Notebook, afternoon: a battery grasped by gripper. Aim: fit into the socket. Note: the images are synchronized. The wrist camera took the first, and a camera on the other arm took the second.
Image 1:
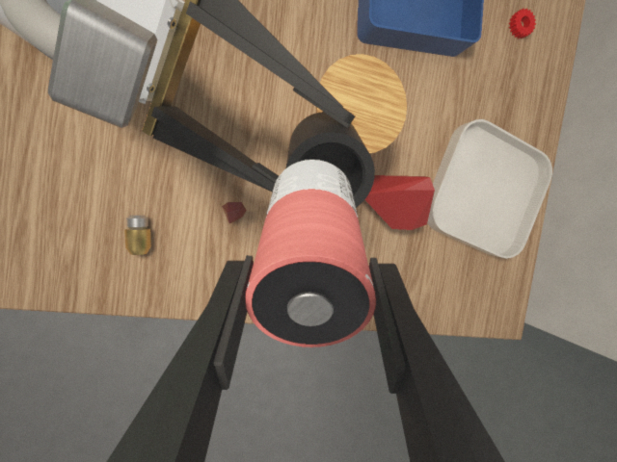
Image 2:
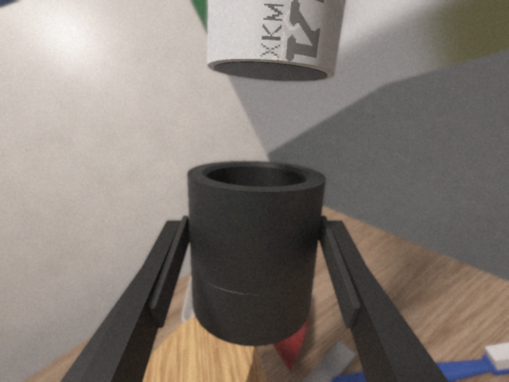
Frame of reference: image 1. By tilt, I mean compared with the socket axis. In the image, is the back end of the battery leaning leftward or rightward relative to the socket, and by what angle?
Leftward, 2°
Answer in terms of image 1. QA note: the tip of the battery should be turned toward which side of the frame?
Left
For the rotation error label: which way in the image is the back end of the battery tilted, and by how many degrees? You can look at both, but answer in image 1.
Left, 2°
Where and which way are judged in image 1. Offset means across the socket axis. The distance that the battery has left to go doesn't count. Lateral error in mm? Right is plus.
-9 mm
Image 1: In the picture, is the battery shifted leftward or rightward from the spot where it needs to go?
It's shifted leftward.
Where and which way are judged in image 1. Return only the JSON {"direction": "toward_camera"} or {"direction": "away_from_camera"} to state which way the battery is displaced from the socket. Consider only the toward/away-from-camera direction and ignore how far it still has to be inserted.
{"direction": "toward_camera"}
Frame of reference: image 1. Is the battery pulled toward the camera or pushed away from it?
pulled
